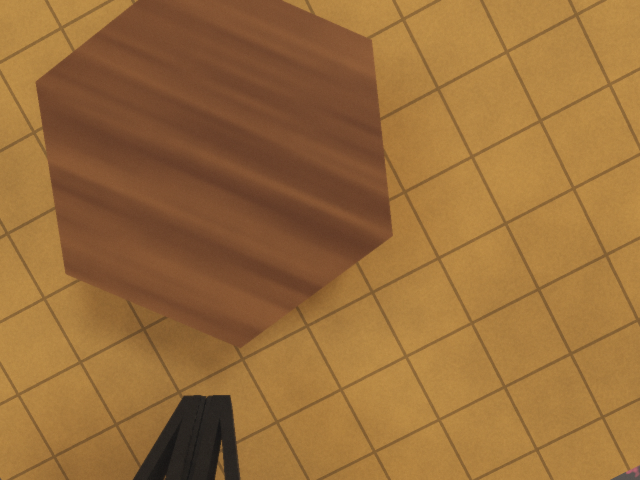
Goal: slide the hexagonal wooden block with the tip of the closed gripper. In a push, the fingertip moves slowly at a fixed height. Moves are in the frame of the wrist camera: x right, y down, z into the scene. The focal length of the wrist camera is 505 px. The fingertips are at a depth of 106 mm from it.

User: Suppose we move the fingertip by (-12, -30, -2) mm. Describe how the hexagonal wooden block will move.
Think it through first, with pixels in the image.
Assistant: The push goes from (208, 401) to (145, 257).
In the image, it goes mostly up.
The center of mass is at (232, 166). Projected to the push's height, it's at (221, 161).
The push's line passes left of the center of mass.
Pushing up, left of the center of mass, turns it clockwise.
Answer: It slides, and turns clockwise by about 15° (seen from above).

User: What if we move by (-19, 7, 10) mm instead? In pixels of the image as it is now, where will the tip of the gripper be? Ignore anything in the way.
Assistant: (136, 420)

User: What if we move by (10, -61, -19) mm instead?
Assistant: (242, 85)

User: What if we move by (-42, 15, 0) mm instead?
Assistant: (9, 470)

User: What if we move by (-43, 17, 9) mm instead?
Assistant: (28, 464)
